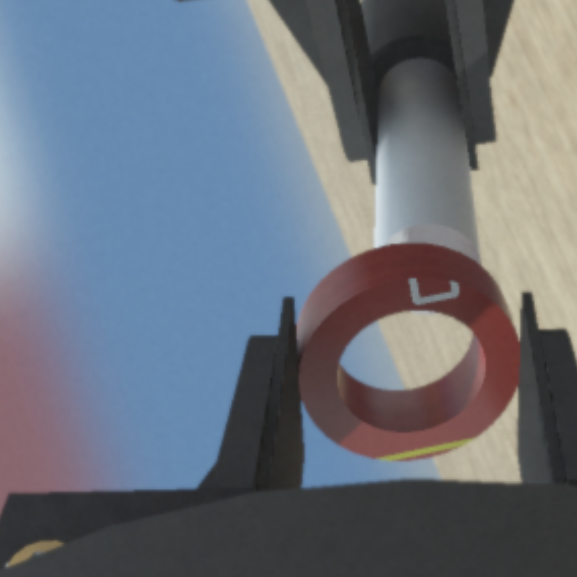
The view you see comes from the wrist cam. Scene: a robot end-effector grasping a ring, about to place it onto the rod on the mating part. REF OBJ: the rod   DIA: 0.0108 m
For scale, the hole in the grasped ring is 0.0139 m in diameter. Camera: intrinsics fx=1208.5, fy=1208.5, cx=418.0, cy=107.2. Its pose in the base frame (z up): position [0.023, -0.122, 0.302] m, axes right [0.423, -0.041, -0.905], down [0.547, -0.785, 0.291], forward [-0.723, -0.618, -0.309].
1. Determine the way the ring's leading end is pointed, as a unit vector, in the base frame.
[-0.94, -0.21, -0.28]
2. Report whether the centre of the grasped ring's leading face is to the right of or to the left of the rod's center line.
left
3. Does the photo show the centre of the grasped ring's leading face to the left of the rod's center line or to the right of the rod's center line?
left
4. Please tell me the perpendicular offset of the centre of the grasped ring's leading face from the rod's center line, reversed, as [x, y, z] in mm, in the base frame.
[0.3, 3.5, -2.8]
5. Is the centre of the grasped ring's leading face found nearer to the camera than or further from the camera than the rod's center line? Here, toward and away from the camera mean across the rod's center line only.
further
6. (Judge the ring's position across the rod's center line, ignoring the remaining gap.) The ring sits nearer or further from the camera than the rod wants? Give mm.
Further, 3.7 mm.
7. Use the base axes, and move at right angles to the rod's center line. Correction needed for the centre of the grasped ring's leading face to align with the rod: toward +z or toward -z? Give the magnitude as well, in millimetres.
-z, 2.8 mm
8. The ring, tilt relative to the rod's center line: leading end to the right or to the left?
left
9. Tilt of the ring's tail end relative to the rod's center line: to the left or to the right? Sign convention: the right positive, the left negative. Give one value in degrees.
6.8
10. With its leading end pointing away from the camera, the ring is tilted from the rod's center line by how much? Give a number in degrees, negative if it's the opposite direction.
-0.3
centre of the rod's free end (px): [428, 270]
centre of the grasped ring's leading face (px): [403, 332]
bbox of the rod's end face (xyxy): [374, 224, 481, 314]
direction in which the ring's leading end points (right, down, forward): [-0.14, -0.43, 0.89]
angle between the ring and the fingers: 6.8°
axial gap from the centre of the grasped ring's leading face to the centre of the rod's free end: 5.2 mm
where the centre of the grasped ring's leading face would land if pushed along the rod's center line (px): [402, 301]
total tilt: 6.8°
